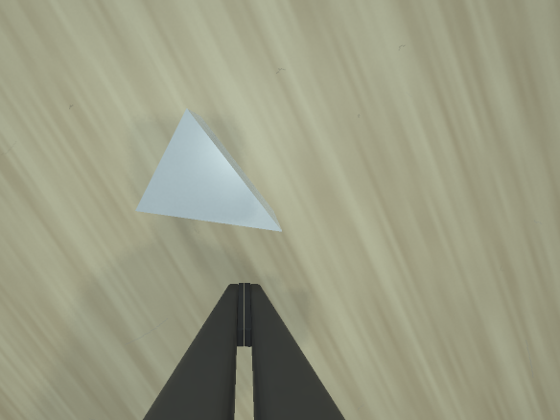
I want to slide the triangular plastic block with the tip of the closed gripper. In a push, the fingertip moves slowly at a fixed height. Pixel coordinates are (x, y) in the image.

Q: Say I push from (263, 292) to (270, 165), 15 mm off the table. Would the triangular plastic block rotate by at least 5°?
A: Yes.
